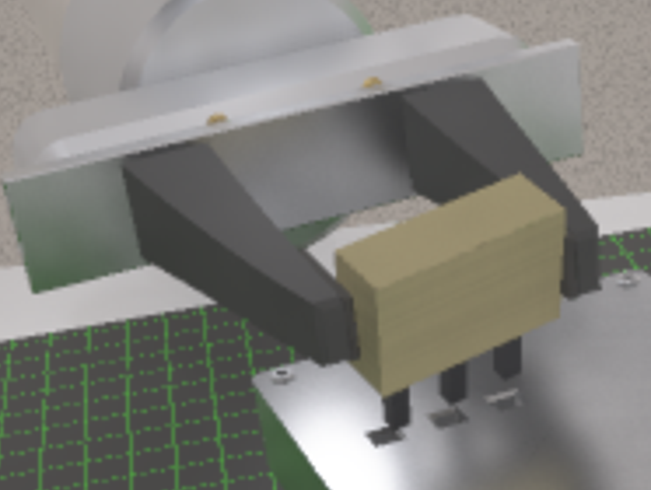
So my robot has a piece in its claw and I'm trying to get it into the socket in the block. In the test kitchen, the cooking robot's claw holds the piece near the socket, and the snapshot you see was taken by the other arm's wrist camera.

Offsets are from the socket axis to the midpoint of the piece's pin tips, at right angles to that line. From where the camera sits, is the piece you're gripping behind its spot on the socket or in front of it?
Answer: Behind
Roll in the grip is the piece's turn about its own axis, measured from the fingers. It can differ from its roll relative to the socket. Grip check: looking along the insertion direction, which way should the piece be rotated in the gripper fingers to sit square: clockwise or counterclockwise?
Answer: Clockwise
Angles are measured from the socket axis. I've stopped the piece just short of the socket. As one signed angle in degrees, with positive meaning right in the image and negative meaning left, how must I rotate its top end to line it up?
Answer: -3.9°
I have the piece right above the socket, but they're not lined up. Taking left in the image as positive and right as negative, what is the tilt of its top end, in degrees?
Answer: -3.9°
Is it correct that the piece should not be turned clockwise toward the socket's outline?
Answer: No
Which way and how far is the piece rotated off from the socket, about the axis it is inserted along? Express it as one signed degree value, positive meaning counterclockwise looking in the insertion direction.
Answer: +10.2°
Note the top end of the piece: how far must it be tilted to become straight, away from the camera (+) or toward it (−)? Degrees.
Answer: 14.0°
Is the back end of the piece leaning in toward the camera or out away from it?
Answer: toward
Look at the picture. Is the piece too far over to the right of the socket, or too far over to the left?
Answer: right
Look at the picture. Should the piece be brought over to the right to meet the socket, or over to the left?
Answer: left
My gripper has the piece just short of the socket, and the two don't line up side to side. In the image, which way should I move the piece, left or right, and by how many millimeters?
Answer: Left, 1.4 mm
